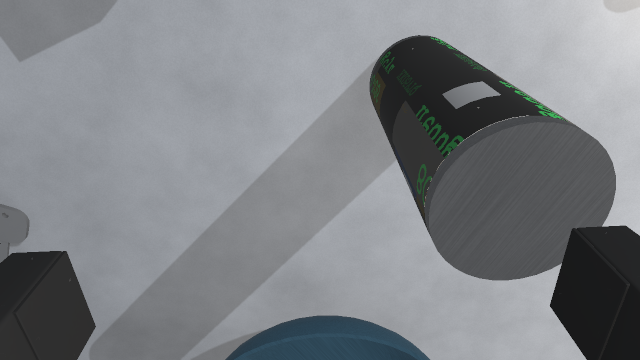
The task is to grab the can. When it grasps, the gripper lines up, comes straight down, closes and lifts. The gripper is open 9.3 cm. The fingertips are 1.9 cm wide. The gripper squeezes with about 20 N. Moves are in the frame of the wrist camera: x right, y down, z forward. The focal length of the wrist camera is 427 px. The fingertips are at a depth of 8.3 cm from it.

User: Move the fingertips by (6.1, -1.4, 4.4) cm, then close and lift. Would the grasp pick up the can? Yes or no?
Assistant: Yes

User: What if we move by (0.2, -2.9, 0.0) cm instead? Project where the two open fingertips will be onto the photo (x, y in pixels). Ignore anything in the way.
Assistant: (90, 139) and (567, 119)
